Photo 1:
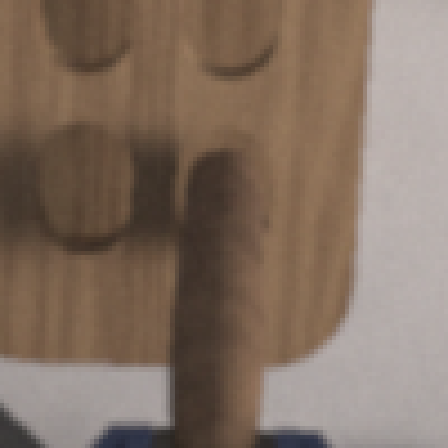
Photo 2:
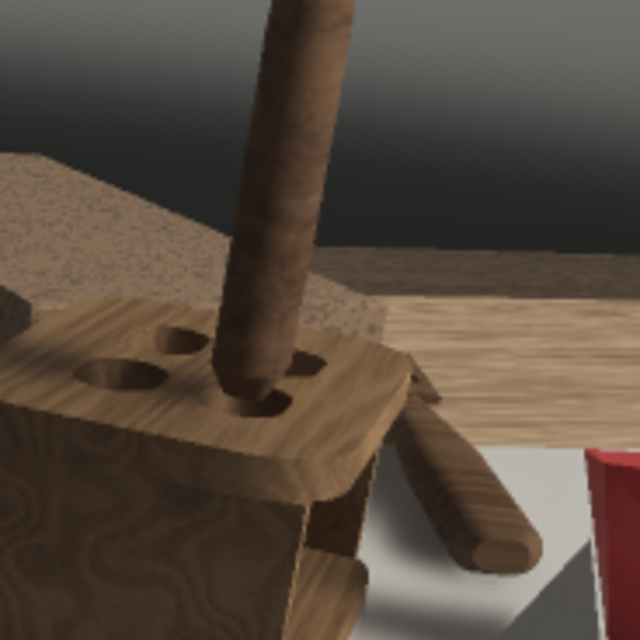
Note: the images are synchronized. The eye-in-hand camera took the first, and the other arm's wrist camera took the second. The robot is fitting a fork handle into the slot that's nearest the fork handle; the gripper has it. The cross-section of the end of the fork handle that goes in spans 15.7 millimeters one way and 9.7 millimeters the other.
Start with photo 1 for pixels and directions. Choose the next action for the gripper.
It's lined up and straight, so push it straight in.
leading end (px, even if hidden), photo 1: (223, 197)
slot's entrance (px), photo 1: (223, 194)
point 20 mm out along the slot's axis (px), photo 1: (221, 251)
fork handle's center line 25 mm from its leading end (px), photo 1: (220, 271)
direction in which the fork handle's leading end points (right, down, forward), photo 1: [-0.04, -0.32, 0.95]
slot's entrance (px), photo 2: (245, 399)
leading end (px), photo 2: (246, 390)
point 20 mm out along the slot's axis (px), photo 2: (269, 256)
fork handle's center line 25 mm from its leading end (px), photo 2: (277, 210)
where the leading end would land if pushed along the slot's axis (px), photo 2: (245, 399)
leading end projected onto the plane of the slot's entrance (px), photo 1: (223, 194)
